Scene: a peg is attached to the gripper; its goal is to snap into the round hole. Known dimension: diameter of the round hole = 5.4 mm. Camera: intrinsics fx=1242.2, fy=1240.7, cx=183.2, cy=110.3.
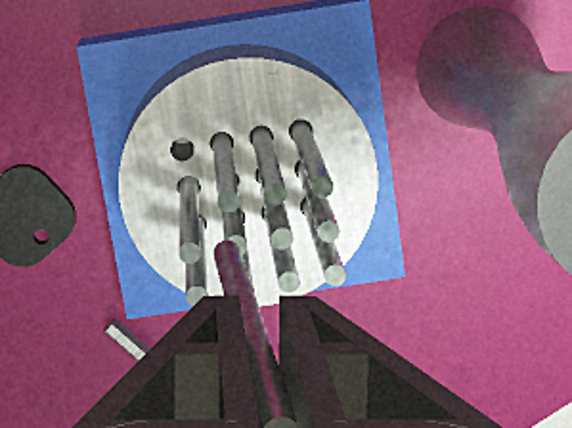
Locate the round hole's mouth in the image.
(182, 149)

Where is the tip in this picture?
(226, 253)

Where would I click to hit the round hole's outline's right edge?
(194, 149)

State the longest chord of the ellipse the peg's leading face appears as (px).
27 px

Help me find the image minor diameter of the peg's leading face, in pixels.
26 px

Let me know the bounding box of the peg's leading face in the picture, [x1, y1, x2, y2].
[213, 240, 240, 265]

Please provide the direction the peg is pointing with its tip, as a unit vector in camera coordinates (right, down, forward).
[-0.06, -0.22, 0.97]

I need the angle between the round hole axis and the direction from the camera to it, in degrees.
15°

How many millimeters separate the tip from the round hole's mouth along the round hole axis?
Can't tell exactly from nearly end-on: probably 60 to 89 mm. A side view would help.

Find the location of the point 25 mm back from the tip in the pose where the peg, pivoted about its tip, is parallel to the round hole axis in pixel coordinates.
(232, 313)

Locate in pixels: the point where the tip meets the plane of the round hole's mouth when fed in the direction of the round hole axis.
(213, 126)

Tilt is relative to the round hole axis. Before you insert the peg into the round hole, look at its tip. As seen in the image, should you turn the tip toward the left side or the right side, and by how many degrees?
The right side, 4 degrees

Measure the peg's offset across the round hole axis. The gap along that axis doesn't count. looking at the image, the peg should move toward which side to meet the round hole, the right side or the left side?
the left side

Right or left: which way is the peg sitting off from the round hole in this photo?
right

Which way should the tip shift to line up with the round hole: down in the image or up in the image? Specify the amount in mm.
Down, 5.3 mm

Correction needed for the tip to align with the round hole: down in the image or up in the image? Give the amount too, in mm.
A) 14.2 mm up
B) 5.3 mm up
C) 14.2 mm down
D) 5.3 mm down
D

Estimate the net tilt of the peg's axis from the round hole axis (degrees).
4°
